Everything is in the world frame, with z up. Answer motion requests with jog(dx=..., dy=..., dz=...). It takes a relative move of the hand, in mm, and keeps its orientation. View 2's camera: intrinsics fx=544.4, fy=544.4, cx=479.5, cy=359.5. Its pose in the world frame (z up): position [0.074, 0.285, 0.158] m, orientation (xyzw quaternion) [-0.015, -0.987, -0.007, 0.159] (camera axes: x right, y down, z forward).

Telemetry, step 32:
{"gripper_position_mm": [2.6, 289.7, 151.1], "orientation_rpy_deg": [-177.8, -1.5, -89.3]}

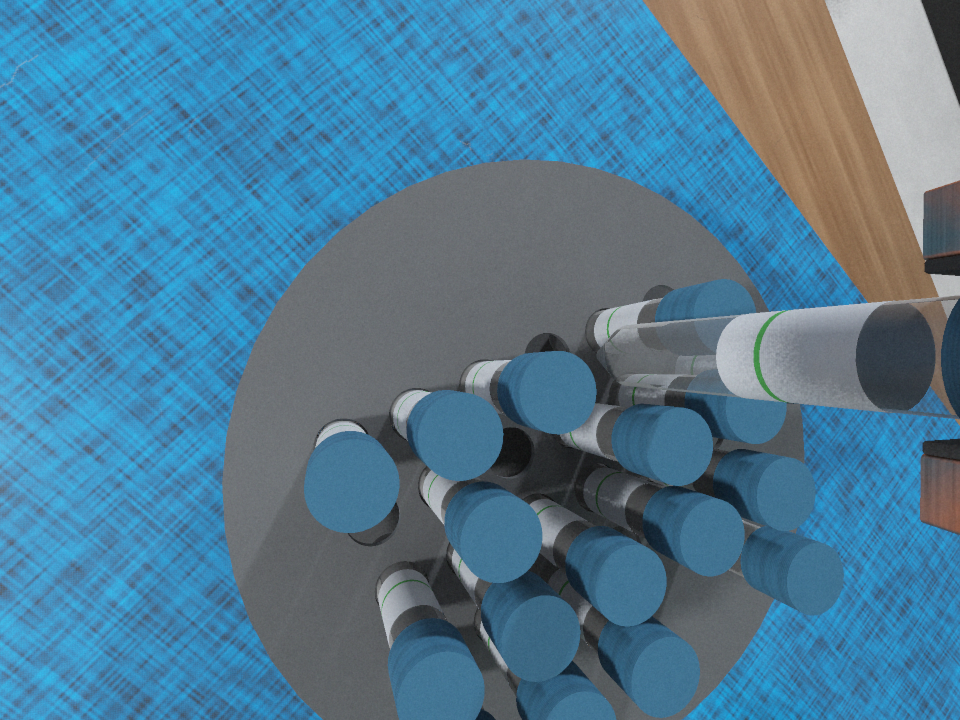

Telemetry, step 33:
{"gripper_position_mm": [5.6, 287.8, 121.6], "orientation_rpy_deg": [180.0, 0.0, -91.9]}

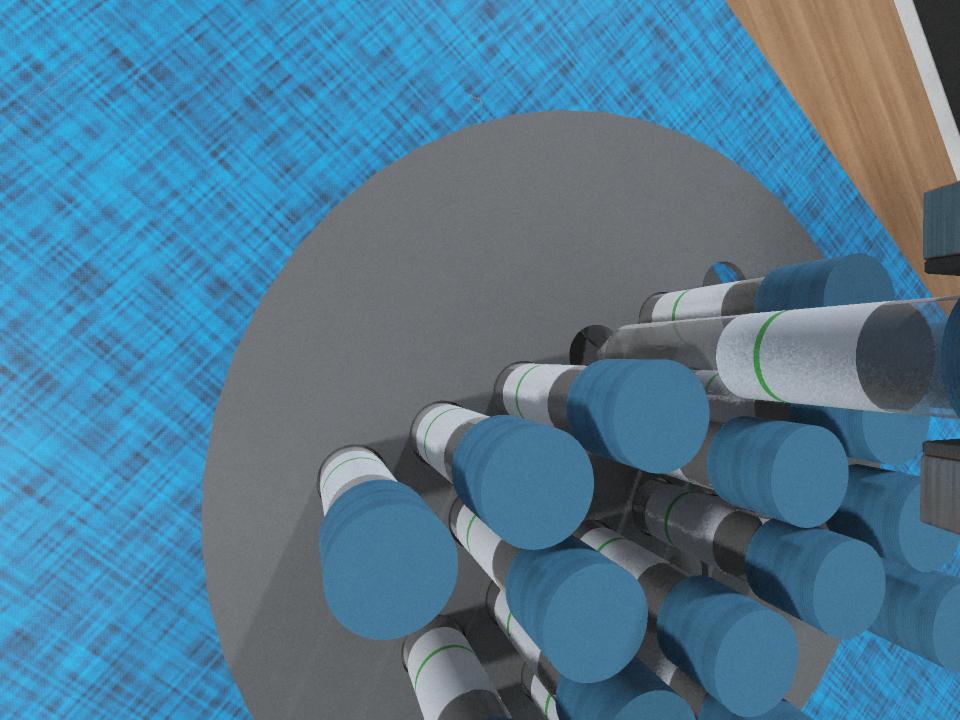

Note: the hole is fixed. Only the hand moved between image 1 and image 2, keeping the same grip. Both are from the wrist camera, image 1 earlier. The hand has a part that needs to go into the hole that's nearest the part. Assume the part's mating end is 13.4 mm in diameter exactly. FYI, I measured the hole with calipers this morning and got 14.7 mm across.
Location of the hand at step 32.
[2.6, 289.7, 151.1]

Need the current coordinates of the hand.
[5.6, 287.8, 121.6]

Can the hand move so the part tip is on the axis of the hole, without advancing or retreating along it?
jog(dx=0.8, dy=-0.1, dz=0.0)
